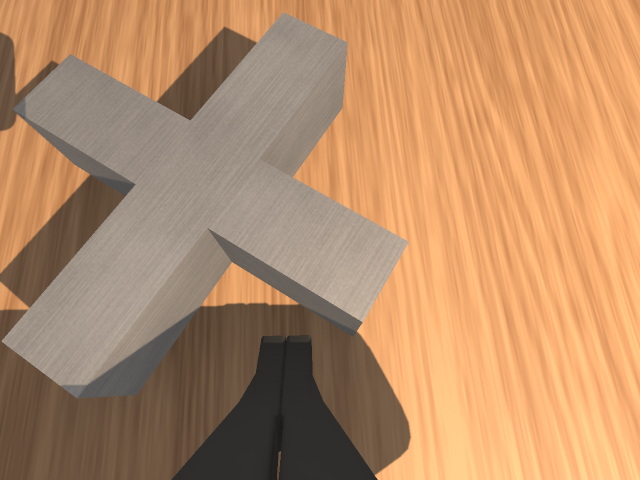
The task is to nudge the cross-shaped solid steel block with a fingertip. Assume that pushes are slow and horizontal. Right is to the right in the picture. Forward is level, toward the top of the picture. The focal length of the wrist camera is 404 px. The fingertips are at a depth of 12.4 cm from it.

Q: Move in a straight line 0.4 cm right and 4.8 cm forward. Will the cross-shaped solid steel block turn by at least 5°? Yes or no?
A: Yes

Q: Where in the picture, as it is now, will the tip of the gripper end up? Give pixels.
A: [303, 208]

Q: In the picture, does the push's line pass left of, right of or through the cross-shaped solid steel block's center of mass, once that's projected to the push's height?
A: Right of it

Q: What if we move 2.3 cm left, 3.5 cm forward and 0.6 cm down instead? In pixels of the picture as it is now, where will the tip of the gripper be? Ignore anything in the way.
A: [225, 252]
